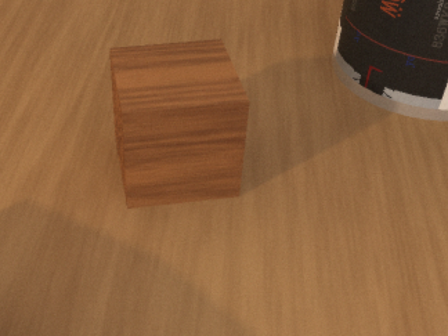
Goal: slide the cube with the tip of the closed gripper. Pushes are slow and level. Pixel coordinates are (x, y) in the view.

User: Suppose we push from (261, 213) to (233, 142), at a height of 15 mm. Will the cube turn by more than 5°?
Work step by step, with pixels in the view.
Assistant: In the view, it goes mostly up.
The center of mass is at (174, 123). Projected to the push's height, it's at (174, 131).
The push's line passes right of the center of mass.
Pushing up, right of the center of mass, turns it counterclockwise.
Answer: Yes.
